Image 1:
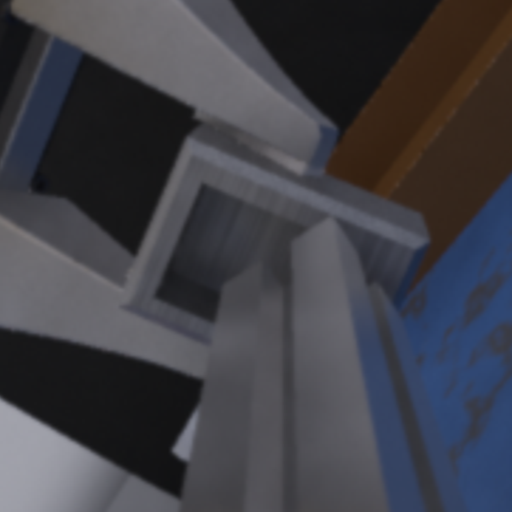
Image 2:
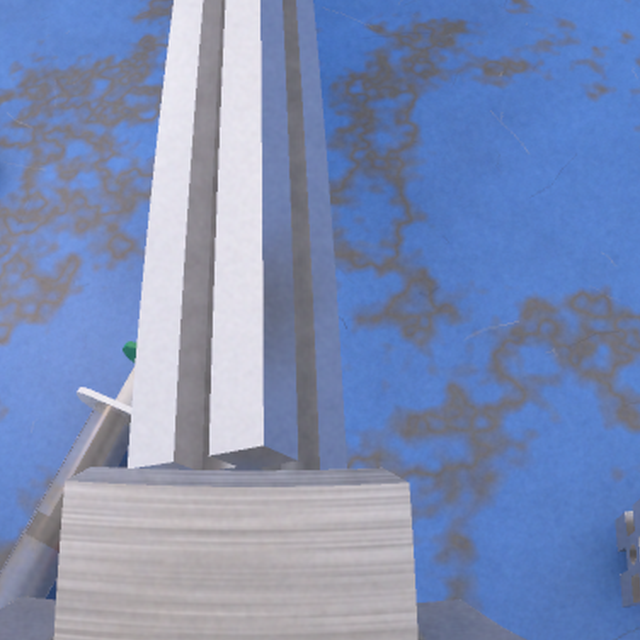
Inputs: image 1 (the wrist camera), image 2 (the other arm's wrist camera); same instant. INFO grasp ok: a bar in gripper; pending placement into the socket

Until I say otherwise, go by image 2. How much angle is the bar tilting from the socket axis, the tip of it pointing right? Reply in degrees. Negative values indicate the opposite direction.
0
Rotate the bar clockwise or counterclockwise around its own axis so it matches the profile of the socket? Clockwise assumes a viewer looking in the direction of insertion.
Counterclockwise
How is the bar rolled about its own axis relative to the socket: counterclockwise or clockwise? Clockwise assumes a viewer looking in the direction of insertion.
Clockwise
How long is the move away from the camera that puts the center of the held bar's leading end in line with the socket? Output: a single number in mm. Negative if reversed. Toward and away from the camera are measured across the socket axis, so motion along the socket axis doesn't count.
-13.0
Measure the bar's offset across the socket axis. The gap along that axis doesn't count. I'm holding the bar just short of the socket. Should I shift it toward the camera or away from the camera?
I should shift it toward the camera.
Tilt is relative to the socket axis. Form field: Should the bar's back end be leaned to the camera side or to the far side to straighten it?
The back end should be leaned 3° to the camera side.
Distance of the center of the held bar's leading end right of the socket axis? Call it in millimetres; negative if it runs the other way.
-0.4
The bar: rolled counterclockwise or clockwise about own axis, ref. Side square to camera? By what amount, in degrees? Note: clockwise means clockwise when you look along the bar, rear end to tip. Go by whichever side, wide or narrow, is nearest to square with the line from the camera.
Clockwise, 35°
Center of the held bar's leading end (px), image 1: (313, 302)
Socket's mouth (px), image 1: (237, 266)
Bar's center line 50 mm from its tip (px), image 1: (322, 415)
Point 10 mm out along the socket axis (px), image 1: (231, 280)
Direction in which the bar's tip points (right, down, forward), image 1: [-0.04, 0.00, 1.00]
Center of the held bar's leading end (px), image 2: (240, 477)
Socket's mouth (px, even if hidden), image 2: (243, 497)
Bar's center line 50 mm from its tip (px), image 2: (243, 166)
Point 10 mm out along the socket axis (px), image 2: (243, 410)
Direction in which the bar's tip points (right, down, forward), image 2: [0.00, 0.80, -0.60]
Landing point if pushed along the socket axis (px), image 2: (239, 515)
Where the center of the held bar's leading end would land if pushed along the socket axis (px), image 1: (313, 294)
